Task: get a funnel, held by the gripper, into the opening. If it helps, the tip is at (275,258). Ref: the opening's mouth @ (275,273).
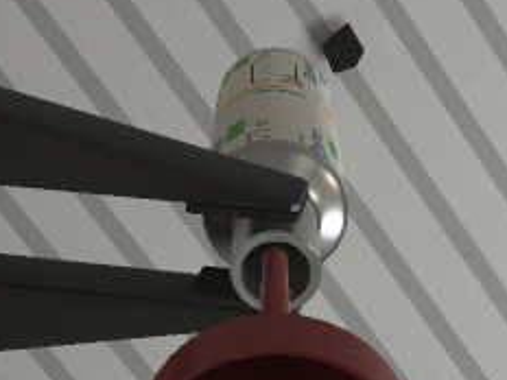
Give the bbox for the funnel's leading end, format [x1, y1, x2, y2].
[263, 247, 286, 269]

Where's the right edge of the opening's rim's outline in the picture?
(310,272)

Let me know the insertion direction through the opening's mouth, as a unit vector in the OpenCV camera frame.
[0.01, -0.27, 0.96]

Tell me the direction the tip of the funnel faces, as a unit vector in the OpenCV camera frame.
[0.02, -0.27, 0.96]

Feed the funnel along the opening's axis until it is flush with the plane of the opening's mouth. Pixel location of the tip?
(274,241)

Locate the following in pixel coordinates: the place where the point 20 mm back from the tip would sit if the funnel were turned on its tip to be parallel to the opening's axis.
(275,307)

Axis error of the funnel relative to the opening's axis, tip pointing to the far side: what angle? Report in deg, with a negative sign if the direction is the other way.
0

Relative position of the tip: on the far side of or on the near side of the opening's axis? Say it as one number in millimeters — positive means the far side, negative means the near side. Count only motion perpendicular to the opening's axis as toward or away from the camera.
-7.3
